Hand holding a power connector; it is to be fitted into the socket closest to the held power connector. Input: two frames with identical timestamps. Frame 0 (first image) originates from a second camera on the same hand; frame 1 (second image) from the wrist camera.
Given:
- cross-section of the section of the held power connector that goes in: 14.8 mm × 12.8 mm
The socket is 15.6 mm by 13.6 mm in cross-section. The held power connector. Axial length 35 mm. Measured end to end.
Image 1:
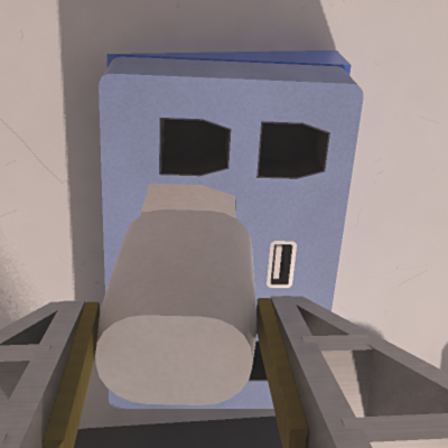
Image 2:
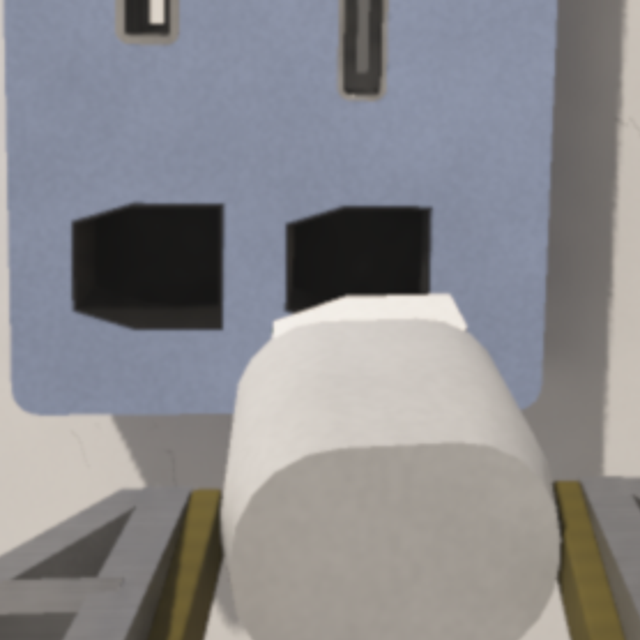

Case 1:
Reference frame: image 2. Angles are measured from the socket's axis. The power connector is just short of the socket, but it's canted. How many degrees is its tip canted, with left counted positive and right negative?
+3°
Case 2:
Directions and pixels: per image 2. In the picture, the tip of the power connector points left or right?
left
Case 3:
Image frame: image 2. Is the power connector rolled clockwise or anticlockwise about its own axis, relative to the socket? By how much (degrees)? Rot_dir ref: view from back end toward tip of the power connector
1° anticlockwise
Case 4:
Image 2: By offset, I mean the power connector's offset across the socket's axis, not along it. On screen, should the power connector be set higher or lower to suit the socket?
higher
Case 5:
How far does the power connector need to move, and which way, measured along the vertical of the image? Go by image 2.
1.0 mm toward the top
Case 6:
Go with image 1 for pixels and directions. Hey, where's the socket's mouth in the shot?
[194, 147]
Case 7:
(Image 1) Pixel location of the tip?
[192, 216]
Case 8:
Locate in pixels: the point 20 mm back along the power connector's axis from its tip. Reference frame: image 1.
[183, 284]
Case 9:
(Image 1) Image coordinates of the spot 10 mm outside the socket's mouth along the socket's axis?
[194, 165]
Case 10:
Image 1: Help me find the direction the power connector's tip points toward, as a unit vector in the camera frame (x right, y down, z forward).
[-0.01, -0.38, 0.93]
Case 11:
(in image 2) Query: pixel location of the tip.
[362, 369]
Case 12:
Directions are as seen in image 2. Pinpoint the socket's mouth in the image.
[358, 268]
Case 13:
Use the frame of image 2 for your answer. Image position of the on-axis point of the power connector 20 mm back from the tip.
[379, 457]
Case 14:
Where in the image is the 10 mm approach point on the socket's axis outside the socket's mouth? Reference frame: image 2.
[359, 289]
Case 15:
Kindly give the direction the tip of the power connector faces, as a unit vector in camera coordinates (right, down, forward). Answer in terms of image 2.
[-0.18, -0.14, 0.97]
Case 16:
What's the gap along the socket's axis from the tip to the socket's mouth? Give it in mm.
34.3 mm
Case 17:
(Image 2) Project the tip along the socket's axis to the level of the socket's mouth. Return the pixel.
[358, 277]
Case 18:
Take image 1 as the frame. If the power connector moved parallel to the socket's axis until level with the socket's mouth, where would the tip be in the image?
[194, 143]
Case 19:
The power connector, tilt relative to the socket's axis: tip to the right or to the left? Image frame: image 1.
Right
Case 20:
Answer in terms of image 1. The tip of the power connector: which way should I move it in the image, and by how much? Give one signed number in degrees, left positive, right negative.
3°
